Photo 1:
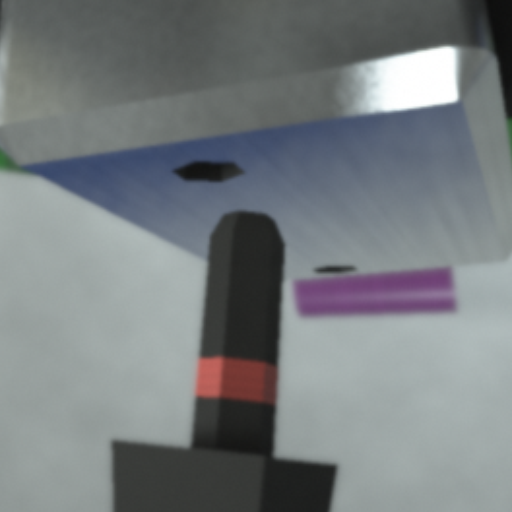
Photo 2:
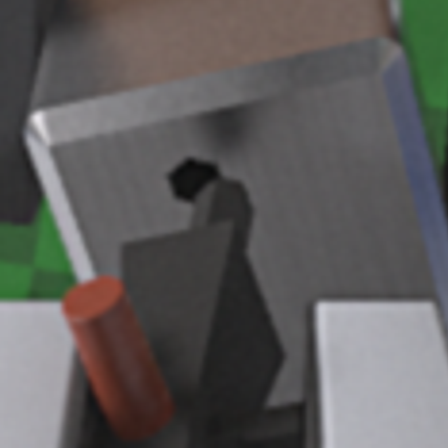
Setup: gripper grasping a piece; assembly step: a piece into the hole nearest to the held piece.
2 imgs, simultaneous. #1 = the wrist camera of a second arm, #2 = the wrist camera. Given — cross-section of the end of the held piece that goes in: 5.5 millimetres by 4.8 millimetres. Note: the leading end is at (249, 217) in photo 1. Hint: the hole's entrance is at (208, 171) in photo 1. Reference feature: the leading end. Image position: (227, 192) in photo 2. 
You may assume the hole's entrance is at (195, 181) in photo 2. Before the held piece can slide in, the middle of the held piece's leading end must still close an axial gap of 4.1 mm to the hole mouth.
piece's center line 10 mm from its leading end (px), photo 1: (238, 362)
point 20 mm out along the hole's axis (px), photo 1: (215, 461)
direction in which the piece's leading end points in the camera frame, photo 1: [0.10, -0.89, 0.44]
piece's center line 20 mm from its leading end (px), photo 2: (197, 336)
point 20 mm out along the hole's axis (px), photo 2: (189, 322)
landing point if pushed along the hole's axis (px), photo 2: (228, 167)
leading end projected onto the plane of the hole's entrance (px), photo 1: (246, 163)
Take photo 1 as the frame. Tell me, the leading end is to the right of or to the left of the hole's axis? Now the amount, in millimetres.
2.9 mm right
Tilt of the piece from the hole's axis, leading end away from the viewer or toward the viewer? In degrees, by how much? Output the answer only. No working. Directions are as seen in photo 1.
0°
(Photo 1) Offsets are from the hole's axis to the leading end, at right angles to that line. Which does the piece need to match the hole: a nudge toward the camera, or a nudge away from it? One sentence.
It needs a nudge away from the camera.
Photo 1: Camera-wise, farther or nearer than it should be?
Nearer
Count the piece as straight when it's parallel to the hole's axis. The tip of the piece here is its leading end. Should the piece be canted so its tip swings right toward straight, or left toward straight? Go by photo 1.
Left
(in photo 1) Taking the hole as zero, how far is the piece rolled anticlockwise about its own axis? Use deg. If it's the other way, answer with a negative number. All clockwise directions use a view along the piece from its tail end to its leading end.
4
